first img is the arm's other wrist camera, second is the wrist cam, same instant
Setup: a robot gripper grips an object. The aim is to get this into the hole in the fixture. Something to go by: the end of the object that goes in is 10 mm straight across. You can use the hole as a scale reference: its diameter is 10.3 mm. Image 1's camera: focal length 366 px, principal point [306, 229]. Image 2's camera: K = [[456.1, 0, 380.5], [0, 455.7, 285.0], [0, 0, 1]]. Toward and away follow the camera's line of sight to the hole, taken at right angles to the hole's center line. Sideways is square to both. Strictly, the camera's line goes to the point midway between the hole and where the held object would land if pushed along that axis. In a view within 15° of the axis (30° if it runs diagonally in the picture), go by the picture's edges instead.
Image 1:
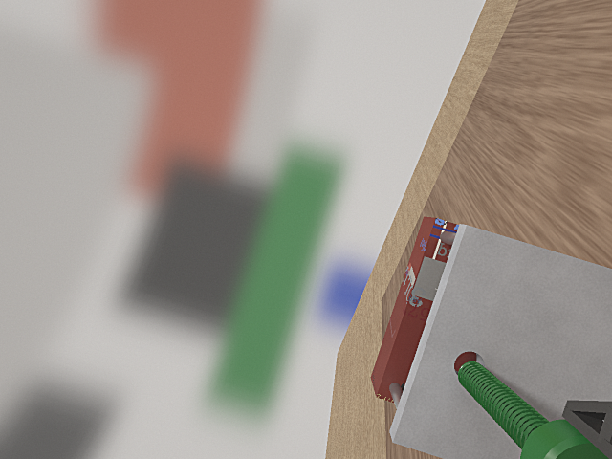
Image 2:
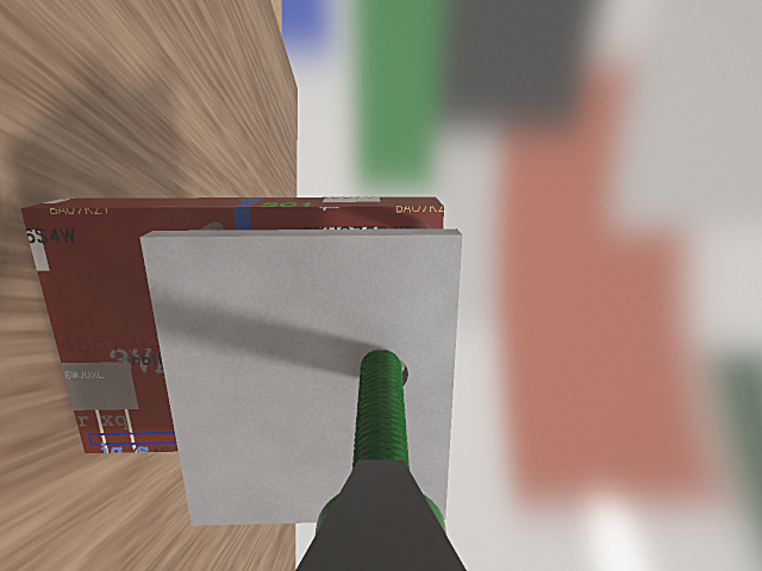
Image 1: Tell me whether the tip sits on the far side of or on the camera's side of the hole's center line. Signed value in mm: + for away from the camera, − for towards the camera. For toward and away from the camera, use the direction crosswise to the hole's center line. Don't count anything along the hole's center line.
2.6
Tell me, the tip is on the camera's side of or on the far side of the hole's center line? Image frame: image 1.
far side
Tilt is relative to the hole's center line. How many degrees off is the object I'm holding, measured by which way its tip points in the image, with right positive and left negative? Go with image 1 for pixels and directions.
-3°
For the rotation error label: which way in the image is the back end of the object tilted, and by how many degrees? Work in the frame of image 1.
Right, 3°
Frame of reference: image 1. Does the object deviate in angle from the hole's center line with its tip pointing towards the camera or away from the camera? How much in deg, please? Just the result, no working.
0°
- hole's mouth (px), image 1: [469, 366]
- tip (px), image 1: [471, 375]
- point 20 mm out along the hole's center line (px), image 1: [497, 396]
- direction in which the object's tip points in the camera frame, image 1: [0.00, -0.03, 1.00]
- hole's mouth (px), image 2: [387, 374]
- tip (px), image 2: [380, 366]
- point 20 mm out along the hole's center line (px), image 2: [391, 426]
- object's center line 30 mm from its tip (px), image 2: [380, 457]
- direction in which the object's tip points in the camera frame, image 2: [0.00, -0.38, 0.93]
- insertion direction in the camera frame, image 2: [-0.03, -0.33, 0.94]
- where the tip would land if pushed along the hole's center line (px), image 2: [380, 365]
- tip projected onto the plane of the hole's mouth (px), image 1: [471, 374]
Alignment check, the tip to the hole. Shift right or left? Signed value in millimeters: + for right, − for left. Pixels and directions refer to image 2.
1.3
